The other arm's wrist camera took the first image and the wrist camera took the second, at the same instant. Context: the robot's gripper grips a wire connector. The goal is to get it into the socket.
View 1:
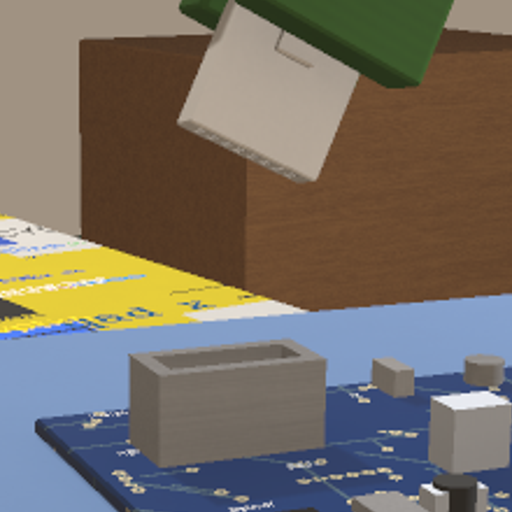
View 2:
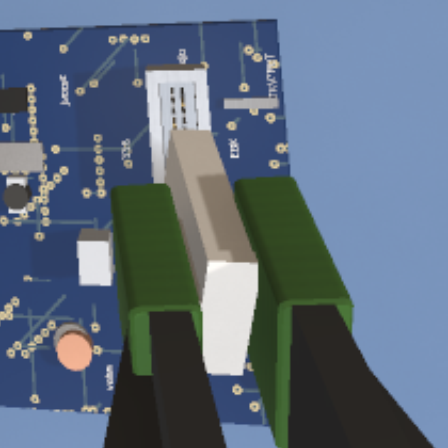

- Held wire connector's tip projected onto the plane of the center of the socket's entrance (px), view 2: (181, 143)
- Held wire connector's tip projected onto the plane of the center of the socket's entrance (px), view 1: (242, 354)
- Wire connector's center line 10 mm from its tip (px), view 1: (274, 85)
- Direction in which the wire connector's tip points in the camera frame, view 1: [-0.38, 0.92, -0.06]
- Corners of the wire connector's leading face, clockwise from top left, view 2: (169, 127), (210, 129), (197, 219), (159, 218)
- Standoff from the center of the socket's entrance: 27.8 mm
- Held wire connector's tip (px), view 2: (184, 174)
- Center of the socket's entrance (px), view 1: (227, 356)
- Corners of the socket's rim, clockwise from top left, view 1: (151, 356), (281, 343), (303, 356), (170, 369)
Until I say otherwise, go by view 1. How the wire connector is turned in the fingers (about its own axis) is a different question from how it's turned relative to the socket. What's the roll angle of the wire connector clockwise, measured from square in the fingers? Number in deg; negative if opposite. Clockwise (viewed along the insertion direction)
7.2
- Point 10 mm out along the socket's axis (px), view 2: (180, 140)
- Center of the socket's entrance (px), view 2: (180, 131)
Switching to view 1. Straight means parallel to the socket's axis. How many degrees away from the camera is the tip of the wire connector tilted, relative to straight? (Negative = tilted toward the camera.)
-19.3°
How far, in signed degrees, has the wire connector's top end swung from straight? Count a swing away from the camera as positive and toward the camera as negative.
+19.3°
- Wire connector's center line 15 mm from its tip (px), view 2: (203, 240)
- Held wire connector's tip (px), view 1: (245, 153)
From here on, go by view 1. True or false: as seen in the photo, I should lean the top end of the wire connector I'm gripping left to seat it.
True
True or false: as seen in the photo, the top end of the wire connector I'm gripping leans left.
False
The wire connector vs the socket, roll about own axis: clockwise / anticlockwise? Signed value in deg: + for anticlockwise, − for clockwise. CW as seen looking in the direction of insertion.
-7.2
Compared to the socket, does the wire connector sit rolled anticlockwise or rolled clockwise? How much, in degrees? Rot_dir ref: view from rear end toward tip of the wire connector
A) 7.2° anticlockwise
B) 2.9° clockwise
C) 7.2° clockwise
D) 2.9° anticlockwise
C
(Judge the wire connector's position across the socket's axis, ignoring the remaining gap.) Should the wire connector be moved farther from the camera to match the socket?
No
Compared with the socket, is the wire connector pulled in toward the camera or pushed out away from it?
Pushed out
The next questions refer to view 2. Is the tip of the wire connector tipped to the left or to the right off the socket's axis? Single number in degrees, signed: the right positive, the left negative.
-9.2
